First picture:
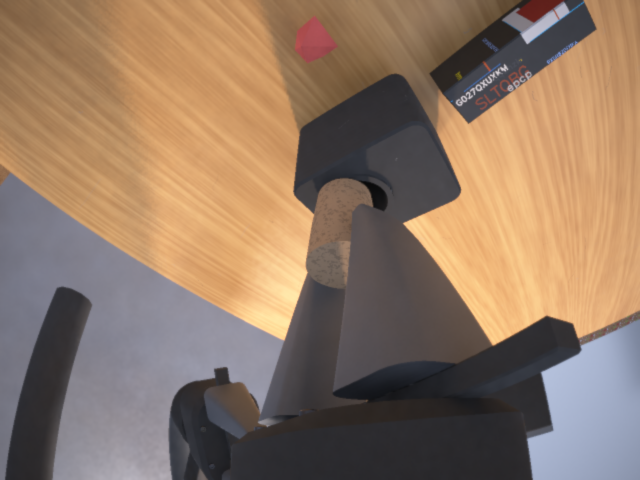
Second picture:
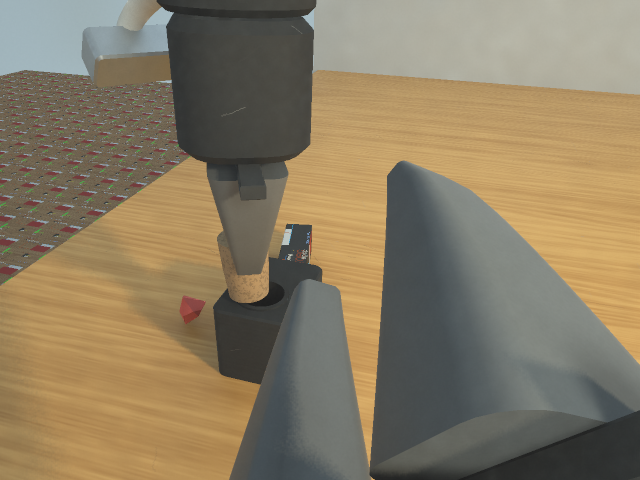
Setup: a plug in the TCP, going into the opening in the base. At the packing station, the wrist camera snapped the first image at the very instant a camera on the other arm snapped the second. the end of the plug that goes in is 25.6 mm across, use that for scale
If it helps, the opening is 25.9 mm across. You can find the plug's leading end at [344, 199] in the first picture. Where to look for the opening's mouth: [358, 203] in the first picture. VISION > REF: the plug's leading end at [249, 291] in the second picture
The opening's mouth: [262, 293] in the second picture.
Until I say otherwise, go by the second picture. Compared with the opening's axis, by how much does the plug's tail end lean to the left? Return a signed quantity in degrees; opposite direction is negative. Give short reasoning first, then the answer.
Leading end at [249, 291]
10 mm back along its center line: [247, 276]
If it were straight, that would be at [248, 276]
The difference has a component of 1.1 px to the left
At about 1.79 px/mm, that's 1.1 / 1.79 = 0.6 mm
Its tail end leans asin(0.6 / 10) = 3° that way, so its leading end points to the right
Answer: 3

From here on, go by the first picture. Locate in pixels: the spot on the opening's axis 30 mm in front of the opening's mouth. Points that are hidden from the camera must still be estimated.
[363, 258]

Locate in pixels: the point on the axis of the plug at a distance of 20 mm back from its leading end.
[344, 233]

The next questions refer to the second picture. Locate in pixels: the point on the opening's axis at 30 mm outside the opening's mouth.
[260, 248]

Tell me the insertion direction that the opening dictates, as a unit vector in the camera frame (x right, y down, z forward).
[-0.03, 0.87, 0.49]

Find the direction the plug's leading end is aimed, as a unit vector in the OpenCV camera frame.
[0.04, 0.88, 0.48]

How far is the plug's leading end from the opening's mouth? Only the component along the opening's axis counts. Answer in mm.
1.7 mm

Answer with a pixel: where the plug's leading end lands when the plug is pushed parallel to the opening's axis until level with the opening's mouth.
[249, 294]

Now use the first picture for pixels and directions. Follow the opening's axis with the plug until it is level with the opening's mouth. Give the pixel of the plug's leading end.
[344, 196]
